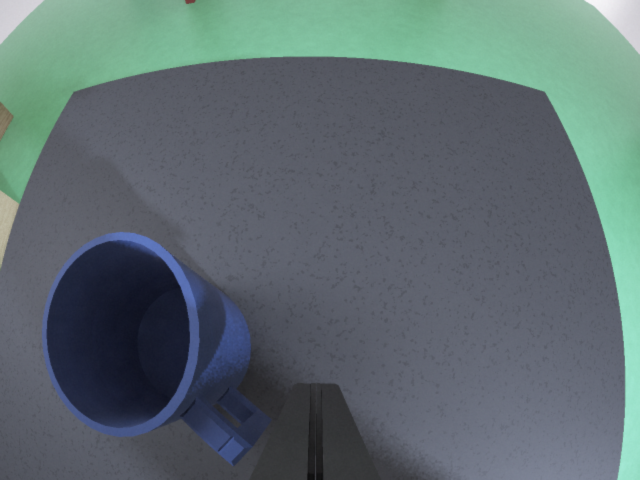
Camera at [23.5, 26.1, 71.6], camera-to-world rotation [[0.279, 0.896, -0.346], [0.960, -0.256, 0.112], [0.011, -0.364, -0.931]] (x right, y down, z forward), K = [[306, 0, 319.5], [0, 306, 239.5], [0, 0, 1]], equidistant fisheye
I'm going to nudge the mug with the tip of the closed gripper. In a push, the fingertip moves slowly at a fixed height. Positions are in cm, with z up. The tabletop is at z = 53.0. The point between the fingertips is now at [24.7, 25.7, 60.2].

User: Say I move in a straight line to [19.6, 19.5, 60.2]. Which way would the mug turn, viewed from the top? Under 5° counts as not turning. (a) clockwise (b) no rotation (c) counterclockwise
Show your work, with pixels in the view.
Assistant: The push goes from [316, 387] to [140, 294].
In the view, it goes mostly left.
The center of mass is at [170, 349]. Projected to the push's height, it's at [132, 345].
The push's line passes above the center of mass.
Pushing left, above the center of mass, turns it counterclockwise.
Answer: c
